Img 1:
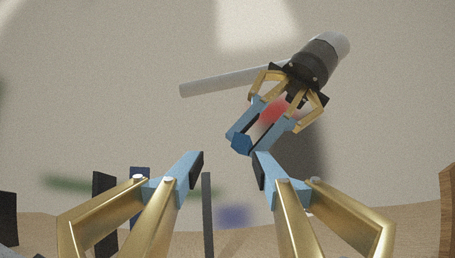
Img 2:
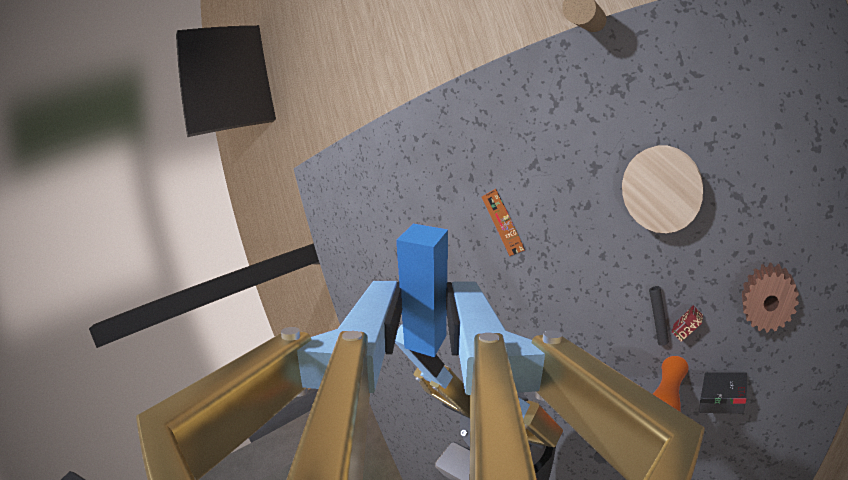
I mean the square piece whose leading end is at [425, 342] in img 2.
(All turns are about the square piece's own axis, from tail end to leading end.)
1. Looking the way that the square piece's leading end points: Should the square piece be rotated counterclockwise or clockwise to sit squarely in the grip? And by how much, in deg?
22.5 degrees counterclockwise

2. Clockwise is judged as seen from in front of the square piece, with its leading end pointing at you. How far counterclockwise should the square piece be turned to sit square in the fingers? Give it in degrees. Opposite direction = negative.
-22.5
